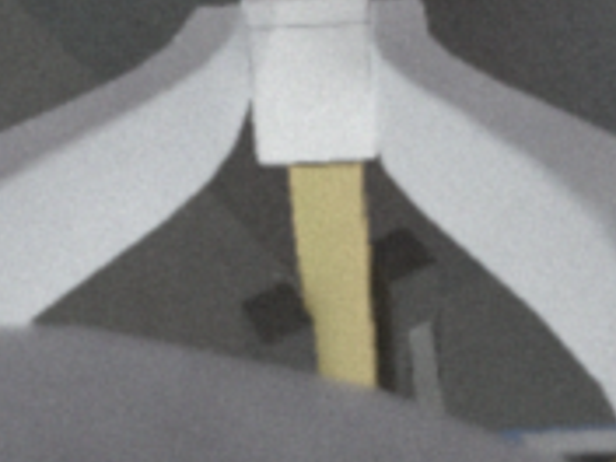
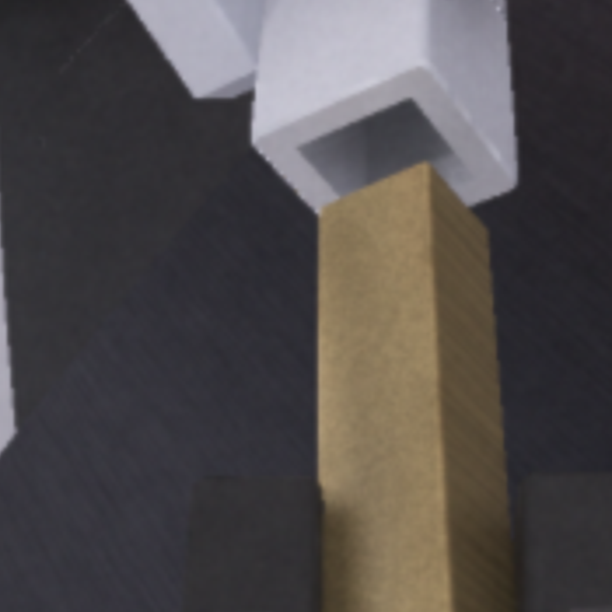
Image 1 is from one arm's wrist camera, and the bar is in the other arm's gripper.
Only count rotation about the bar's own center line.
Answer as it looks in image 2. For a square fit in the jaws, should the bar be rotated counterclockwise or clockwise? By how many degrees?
Clockwise, 30°
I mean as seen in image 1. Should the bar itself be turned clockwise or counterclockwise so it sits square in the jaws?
Counterclockwise
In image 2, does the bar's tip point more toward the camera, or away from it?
Away
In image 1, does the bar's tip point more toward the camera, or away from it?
Toward
